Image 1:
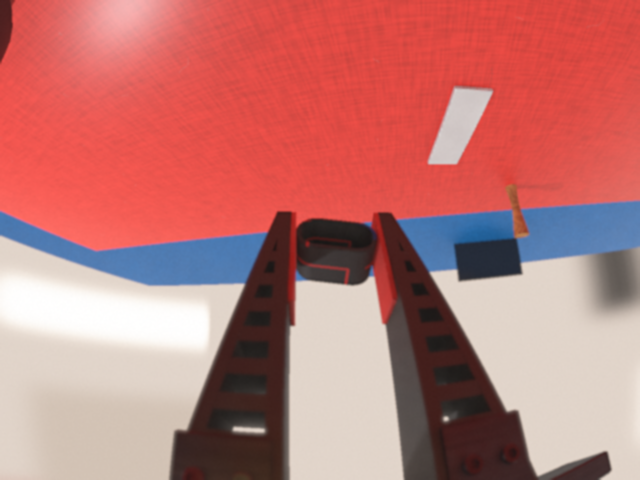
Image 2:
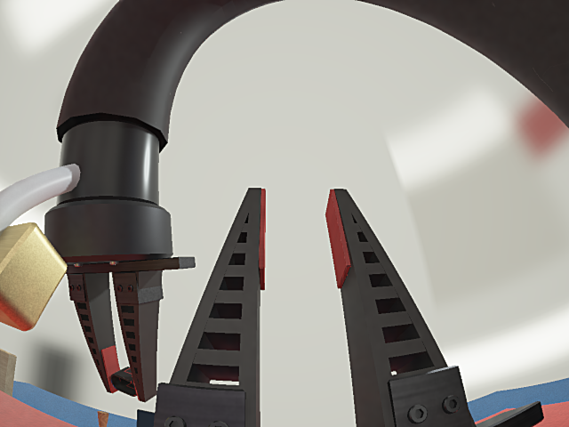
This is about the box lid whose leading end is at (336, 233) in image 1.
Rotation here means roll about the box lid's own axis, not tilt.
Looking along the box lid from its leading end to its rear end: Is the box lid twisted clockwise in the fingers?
yes
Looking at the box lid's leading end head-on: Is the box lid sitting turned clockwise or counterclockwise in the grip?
clockwise
